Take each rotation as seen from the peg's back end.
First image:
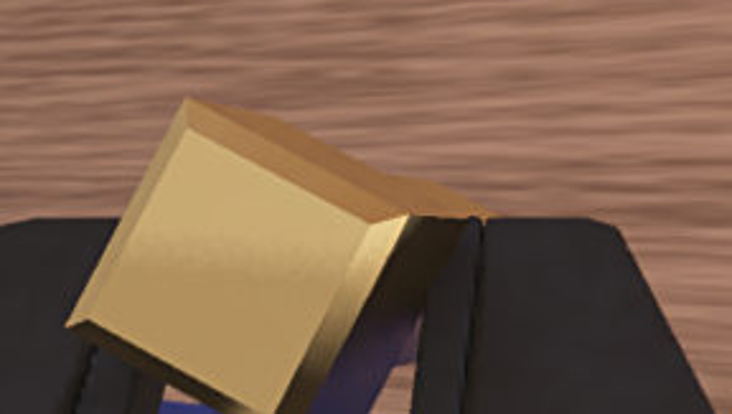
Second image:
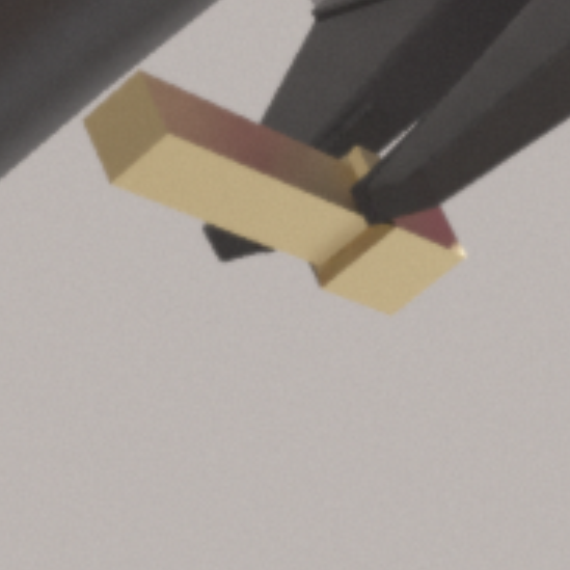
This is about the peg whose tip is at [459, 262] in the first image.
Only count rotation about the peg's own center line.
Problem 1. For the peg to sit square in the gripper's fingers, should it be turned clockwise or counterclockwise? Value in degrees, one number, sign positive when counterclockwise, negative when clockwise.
27

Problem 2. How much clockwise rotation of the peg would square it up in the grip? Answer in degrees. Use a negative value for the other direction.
-27
